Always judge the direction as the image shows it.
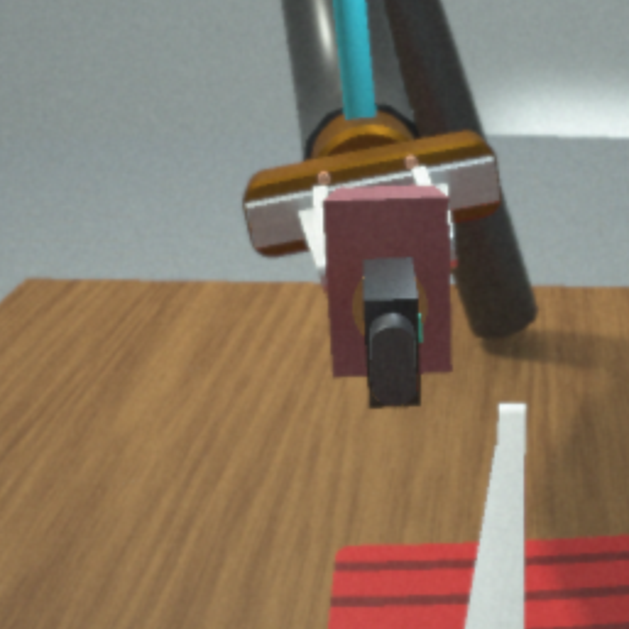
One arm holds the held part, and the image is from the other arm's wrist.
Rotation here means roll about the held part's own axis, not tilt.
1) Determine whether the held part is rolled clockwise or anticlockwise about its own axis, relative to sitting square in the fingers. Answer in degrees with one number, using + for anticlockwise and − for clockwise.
-8.4
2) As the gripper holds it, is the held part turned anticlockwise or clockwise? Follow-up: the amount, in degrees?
8.4° clockwise
